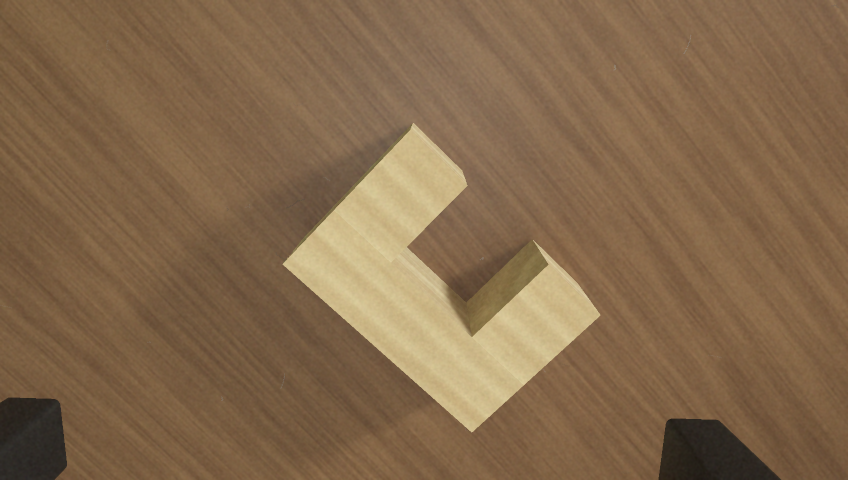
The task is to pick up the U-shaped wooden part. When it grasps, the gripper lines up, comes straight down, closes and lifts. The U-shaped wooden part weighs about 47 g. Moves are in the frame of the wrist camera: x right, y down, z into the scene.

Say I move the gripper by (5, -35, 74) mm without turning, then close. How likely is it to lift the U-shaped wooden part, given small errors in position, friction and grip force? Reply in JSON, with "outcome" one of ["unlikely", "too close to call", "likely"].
{"outcome": "likely"}

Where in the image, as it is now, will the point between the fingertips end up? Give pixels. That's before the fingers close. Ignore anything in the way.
(404, 243)
